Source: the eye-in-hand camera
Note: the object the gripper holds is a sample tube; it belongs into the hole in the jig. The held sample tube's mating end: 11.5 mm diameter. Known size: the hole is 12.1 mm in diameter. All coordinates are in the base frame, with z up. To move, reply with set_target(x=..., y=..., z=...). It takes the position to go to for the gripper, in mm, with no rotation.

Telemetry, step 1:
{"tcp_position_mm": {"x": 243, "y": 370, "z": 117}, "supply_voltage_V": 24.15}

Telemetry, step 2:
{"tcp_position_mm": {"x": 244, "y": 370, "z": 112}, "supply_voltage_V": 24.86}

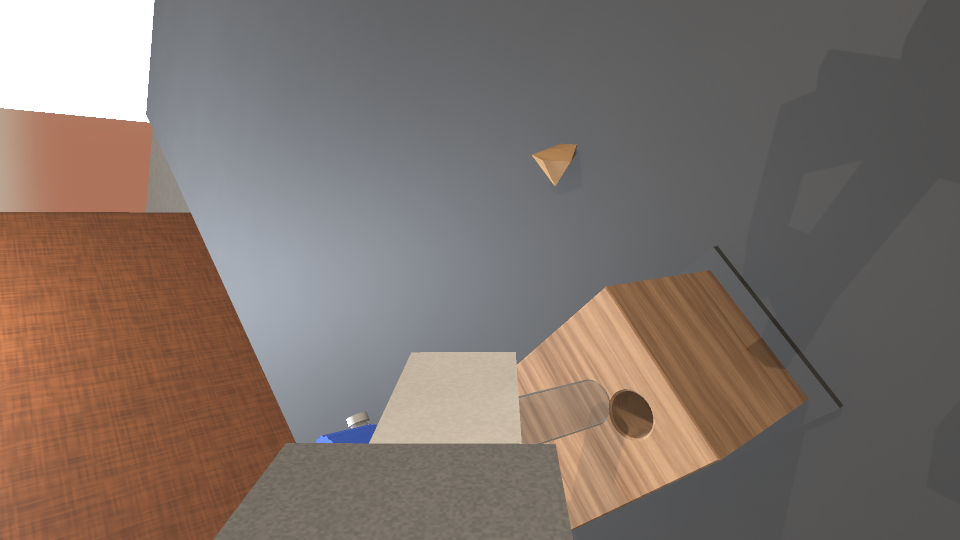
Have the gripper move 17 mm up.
set_target(x=244, y=370, z=129)

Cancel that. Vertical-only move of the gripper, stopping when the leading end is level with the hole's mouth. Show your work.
Now at {"x": 244, "y": 370, "z": 112}
Move by {"x": 0, "y": 0, "z": -8}
x: 244 + 0 = 244
y: 370 + 0 = 370
z: 112 - 8 = 104
Answer: set_target(x=244, y=370, z=104)
